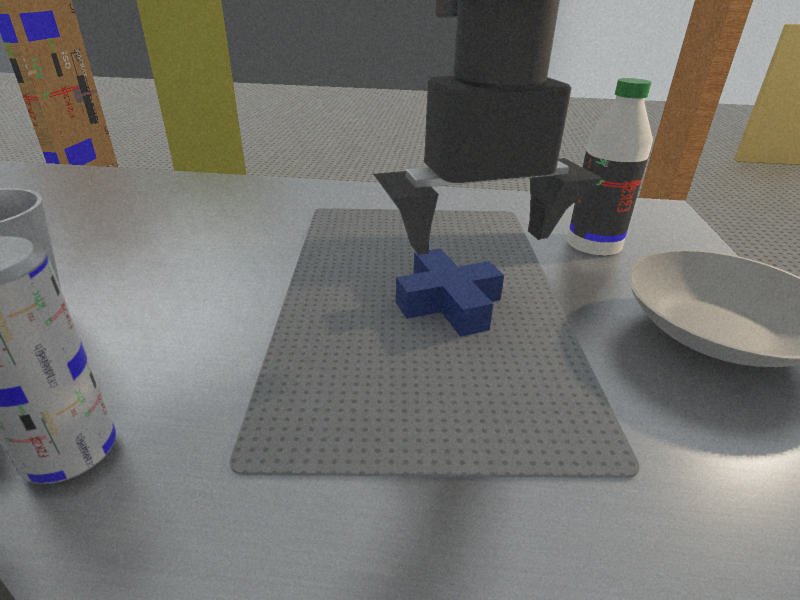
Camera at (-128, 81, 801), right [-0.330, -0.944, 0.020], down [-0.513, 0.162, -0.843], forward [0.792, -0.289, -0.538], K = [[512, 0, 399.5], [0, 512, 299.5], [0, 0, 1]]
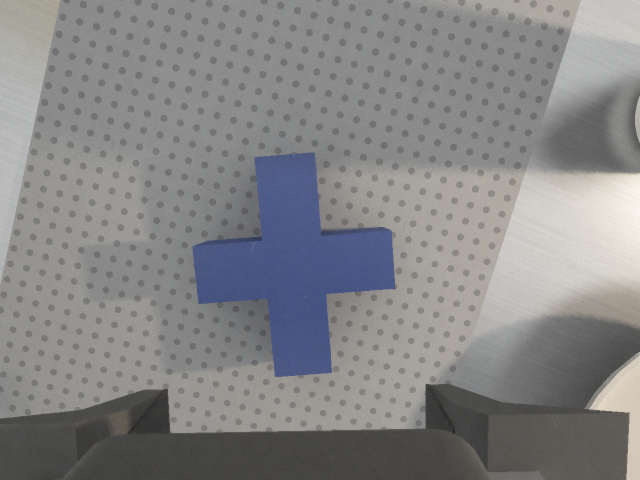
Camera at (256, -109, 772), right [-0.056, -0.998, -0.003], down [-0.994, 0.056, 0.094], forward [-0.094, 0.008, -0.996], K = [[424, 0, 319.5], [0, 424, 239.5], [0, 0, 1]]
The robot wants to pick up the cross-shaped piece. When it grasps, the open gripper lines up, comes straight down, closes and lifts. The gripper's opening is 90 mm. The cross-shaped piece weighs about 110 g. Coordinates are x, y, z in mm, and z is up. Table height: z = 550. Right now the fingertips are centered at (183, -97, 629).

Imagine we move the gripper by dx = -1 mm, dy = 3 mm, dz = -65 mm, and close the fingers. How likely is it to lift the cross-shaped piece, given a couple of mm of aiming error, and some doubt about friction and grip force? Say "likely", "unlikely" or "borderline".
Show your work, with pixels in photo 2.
Open fingertips: (209, 348) and (386, 345)
Their height above the table: 14 mm
Way in: clear.
The fingers overlap it by 13 mm from their tips.
Width at the pads: 27 mm
Once gripped, the pads press on it head-on.
Weight: about 110 g
Center of mass: (295, 263), 43 mm horizontally from the middle of where it's gripped
The pads can hold that.
Answer: likely

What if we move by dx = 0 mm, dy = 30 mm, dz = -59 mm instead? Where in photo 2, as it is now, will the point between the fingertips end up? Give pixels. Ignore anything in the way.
(243, 353)

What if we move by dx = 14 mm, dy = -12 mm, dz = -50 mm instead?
(326, 326)

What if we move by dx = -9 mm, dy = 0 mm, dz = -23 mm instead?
(301, 402)
